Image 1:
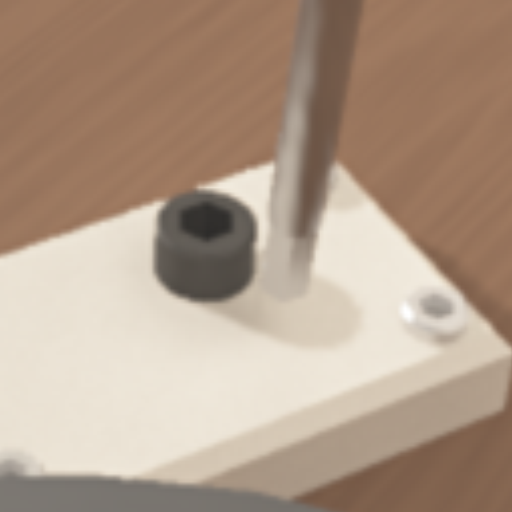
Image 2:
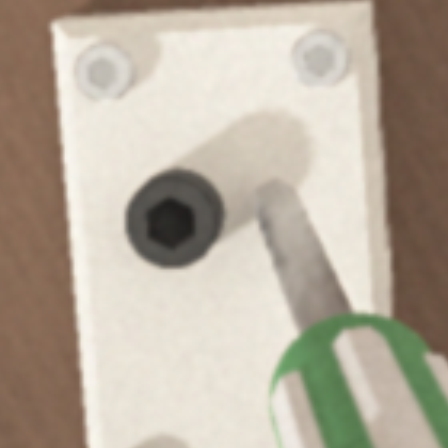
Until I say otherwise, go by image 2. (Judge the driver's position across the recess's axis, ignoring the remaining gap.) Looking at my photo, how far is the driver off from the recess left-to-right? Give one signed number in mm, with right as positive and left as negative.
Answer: +10.9 mm
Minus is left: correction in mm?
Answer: -10.9 mm
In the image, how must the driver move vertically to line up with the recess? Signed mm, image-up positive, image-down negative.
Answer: -2.5 mm
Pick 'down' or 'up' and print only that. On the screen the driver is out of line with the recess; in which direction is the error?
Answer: up
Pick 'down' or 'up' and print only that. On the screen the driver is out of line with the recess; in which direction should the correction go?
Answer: down
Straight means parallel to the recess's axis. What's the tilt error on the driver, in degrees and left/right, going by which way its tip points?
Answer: 10° left
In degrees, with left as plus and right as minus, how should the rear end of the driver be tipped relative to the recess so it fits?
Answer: +10°
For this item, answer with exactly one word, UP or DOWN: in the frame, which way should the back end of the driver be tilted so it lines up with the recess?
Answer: UP
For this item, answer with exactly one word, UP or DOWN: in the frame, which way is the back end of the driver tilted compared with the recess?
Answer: DOWN
